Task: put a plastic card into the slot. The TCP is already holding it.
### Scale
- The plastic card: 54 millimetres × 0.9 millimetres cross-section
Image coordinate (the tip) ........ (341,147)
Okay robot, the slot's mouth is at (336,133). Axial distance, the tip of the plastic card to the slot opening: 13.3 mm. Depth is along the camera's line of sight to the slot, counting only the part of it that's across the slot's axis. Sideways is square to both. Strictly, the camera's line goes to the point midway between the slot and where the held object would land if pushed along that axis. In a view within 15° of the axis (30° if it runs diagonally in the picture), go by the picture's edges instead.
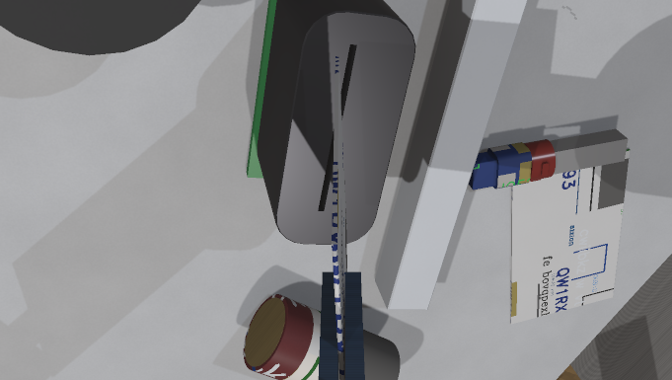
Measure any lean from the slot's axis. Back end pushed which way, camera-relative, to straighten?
Away from the camera.
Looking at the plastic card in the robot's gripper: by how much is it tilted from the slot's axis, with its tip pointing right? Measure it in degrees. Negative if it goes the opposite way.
+12
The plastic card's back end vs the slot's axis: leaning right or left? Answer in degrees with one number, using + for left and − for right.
+12
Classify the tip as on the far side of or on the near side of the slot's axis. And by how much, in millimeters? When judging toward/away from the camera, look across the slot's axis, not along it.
2.5 mm to the near side
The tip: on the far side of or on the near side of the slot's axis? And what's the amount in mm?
2.5 mm to the near side
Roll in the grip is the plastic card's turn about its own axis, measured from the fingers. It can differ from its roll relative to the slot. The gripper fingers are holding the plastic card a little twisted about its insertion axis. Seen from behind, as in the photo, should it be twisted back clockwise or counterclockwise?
Clockwise
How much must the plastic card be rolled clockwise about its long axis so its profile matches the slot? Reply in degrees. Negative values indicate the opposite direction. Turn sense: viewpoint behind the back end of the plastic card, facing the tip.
+13
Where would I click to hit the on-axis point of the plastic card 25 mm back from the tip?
(341,193)
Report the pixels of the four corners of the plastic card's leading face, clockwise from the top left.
(335,61), (339,60), (346,223), (343,223)
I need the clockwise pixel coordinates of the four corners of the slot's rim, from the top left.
(349,45), (356,46), (324,210), (318,210)
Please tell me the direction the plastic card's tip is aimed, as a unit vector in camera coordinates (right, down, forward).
[0.00, -0.53, 0.85]
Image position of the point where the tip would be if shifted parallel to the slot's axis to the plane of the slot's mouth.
(331,127)
